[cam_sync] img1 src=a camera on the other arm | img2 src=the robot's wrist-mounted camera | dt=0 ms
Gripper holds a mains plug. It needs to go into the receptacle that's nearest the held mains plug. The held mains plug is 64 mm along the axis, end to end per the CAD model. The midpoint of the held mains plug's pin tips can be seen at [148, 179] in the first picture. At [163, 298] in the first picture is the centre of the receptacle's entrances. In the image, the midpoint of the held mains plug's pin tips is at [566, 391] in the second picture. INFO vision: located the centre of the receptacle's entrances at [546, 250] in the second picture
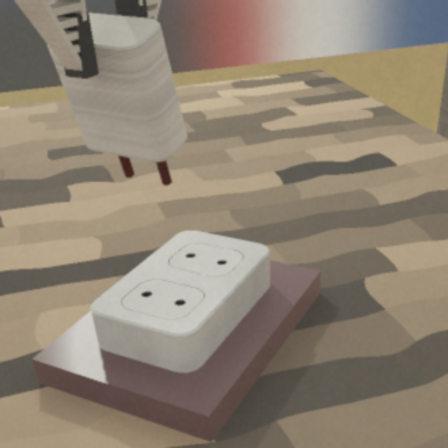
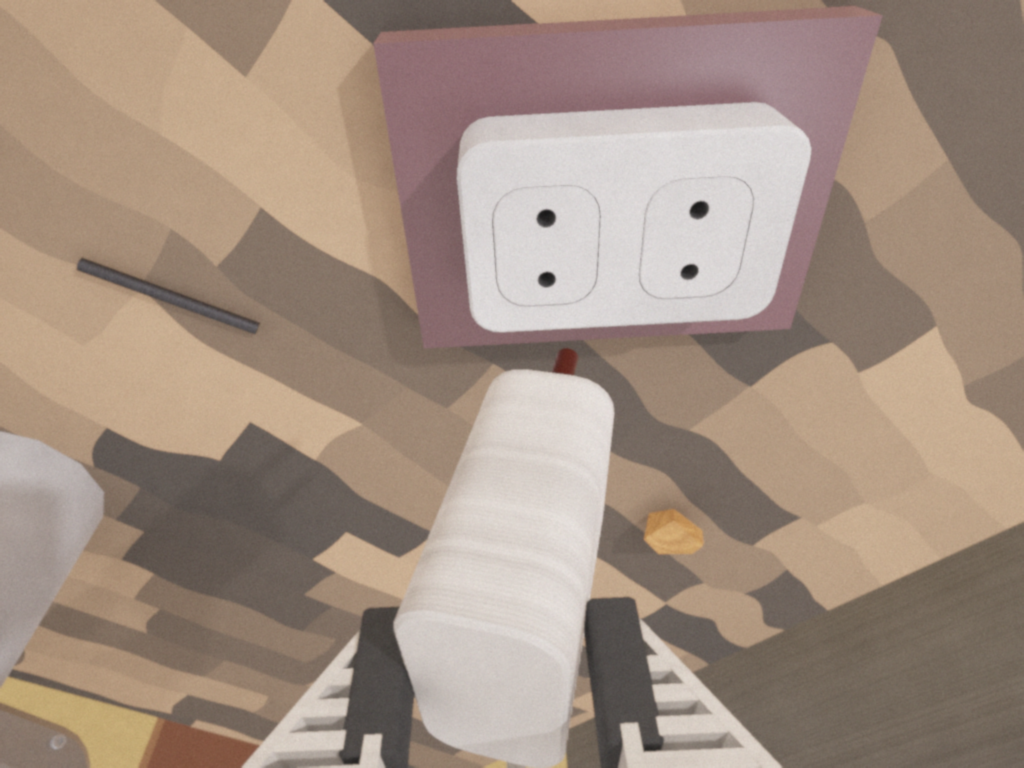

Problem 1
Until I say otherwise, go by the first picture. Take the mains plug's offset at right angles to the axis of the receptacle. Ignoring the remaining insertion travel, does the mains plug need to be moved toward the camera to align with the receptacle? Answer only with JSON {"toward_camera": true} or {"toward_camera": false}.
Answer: {"toward_camera": false}
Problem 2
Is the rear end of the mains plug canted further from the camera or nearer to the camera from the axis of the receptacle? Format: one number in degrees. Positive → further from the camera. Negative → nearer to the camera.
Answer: -13.1
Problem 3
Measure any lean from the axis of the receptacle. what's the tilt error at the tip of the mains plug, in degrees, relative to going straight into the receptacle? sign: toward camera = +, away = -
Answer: -13.1°
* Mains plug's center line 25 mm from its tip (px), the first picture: [132, 127]
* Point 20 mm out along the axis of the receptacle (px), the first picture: [158, 262]
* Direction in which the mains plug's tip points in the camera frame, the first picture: [0.12, 0.64, 0.76]
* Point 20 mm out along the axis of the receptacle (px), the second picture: [552, 286]
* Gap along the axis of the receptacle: 60.5 mm
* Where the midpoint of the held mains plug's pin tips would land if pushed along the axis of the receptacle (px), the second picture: [545, 254]
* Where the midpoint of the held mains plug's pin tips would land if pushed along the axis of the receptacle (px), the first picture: [165, 299]
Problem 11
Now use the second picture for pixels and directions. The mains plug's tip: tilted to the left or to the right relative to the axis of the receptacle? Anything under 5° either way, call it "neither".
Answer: Right
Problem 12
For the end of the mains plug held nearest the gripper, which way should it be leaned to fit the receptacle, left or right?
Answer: right
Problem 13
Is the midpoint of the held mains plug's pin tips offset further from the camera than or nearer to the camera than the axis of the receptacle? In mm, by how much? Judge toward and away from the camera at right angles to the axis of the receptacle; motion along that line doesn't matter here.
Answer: Further, 1.3 mm
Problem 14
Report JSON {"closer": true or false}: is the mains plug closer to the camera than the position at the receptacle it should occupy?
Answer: {"closer": false}
